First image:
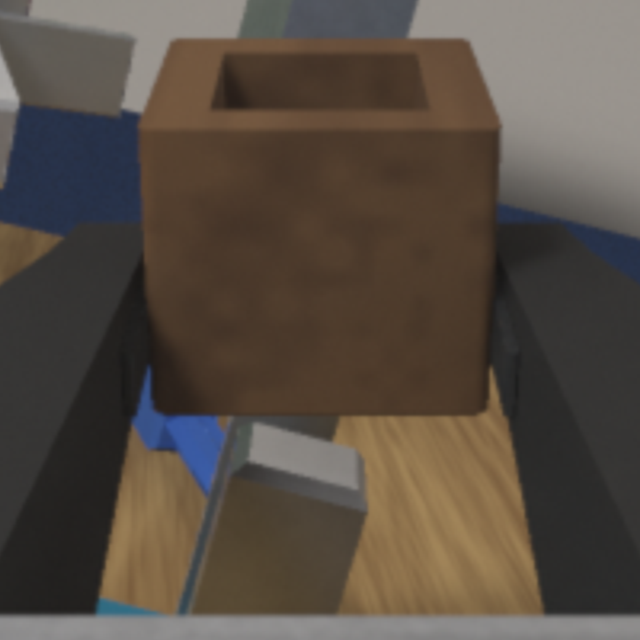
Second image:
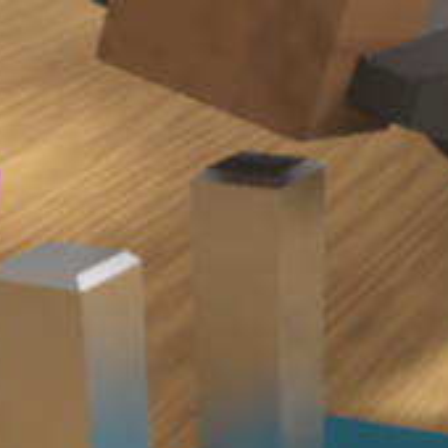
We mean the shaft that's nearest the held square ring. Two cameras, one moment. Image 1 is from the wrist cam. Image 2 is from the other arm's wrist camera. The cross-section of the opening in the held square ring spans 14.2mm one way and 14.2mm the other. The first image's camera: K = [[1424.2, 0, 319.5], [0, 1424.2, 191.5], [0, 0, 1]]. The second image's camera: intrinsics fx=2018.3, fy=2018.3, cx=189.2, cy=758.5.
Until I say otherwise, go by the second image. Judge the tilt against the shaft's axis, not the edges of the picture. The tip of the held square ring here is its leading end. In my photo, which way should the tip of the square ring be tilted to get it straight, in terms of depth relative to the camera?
Away from the camera
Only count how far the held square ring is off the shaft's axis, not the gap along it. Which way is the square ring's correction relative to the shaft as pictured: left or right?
Right
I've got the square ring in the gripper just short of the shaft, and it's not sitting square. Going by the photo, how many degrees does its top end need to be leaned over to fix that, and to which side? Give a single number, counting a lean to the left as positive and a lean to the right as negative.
18°
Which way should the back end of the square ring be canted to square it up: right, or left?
It should be canted left.
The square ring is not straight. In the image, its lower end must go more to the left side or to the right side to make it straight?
right
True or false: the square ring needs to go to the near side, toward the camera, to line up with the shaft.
False
